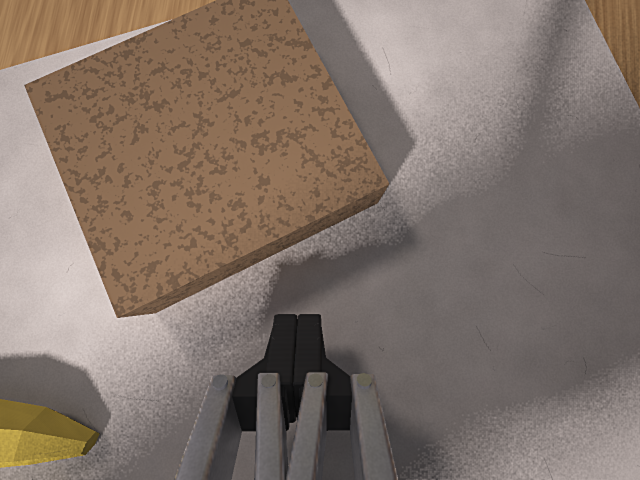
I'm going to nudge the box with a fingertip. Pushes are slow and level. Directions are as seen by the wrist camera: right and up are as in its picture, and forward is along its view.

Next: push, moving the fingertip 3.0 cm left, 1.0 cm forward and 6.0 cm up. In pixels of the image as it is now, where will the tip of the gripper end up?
(229, 188)

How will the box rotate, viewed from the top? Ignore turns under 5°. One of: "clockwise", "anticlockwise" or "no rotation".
no rotation

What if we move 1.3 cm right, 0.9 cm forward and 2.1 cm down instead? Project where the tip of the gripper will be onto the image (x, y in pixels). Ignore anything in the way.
(330, 377)
